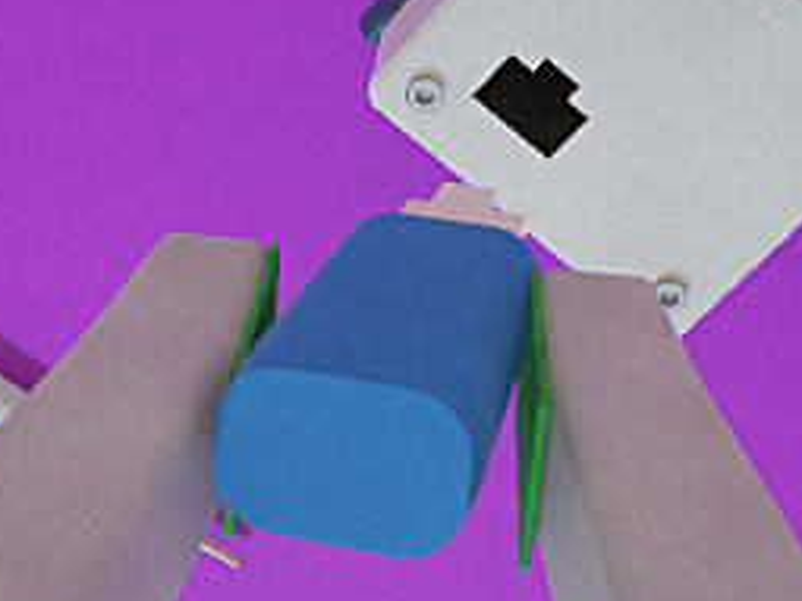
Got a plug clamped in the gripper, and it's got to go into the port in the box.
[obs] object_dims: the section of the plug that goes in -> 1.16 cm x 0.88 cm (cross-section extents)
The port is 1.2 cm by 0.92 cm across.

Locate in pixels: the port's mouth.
(530, 107)

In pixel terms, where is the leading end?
(464, 238)

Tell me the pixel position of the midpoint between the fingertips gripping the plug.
(398, 329)

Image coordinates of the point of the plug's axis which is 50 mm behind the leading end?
(355, 434)

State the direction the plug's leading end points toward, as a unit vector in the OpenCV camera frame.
[0.24, -0.20, 0.95]

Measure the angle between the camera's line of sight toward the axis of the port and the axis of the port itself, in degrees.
19 degrees

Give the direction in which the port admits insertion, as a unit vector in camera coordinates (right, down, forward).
[0.11, -0.34, 0.93]

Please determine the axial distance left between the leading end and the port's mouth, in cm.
3.08 cm

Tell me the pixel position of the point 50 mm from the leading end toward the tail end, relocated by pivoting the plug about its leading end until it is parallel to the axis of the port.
(452, 533)

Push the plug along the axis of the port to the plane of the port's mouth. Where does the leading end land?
(469, 132)

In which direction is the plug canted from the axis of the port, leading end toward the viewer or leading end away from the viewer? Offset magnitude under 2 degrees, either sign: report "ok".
Away

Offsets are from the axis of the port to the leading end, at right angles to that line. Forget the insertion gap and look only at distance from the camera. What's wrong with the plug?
Too far from the camera.

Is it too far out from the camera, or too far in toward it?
Too far out from the camera, 3.0 mm.

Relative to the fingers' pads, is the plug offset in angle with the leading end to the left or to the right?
Right

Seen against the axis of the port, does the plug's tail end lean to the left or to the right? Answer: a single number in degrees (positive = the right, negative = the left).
-7

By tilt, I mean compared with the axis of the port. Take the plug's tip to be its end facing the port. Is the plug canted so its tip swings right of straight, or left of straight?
Right

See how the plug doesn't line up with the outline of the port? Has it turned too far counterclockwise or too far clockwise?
counterclockwise

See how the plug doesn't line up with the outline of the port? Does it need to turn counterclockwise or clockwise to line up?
clockwise

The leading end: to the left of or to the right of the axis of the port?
Left

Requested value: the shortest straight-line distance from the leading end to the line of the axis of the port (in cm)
0.77 cm
